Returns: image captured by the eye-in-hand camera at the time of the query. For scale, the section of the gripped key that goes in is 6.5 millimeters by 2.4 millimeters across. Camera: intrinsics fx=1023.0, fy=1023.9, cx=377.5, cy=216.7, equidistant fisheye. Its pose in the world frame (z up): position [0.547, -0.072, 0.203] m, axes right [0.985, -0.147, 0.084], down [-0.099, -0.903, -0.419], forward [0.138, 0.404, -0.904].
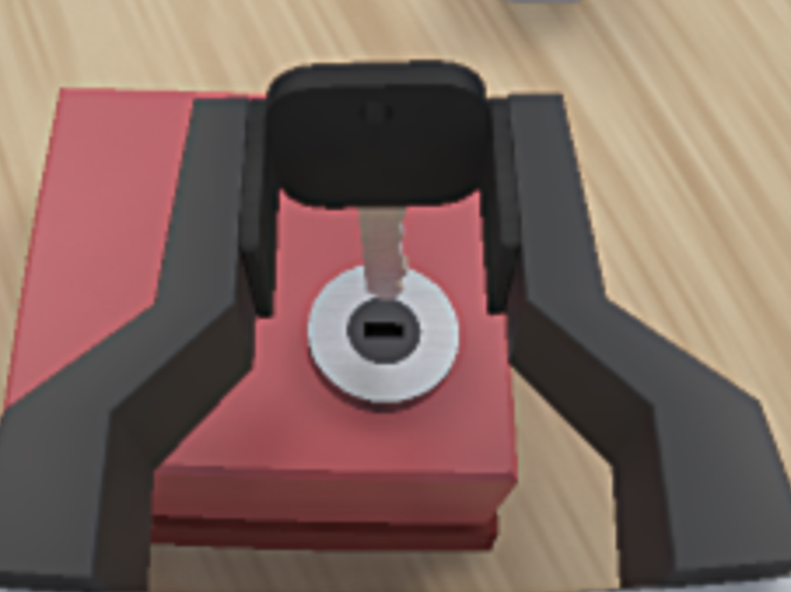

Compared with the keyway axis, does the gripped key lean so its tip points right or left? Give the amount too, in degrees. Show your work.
Tip at [388, 293]
50 mm back along its center line: [375, 92]
If it were straight, that would be at [429, 94]
The difference has a component of 53.2 px left
At about 8.9 px/mm, that's 53.2 / 8.9 = 6.0 mm
Its rear end leans asin(6.0 / 50) = 7° that way, so its tip points right
=> right, 7°

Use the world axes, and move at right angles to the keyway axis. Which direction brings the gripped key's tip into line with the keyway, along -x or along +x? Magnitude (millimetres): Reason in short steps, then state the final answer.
Move right ≈ 0.6 mm, along [0.94, -0.34, 0.02]
Move farther from the camera ≈ 0.7 mm, along [0.34, 0.93, -0.10]
x: 0.6 × 0.94 + 0.7 × 0.34 = 0.8 mm
=> +x, 0.8 mm

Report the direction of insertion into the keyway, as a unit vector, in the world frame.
[-0.02, -0.10, -0.99]

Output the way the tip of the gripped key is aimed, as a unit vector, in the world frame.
[0.10, -0.12, -0.99]

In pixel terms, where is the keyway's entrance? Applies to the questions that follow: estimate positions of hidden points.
[383, 330]

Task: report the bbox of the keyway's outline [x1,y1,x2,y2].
[363, 322, 404, 338]

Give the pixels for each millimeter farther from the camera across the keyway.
5.4

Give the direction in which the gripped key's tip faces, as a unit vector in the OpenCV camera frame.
[0.04, 0.51, 0.86]

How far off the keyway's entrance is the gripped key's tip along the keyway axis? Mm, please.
15.2 mm

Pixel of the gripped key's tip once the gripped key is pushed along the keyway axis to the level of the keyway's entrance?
[379, 333]
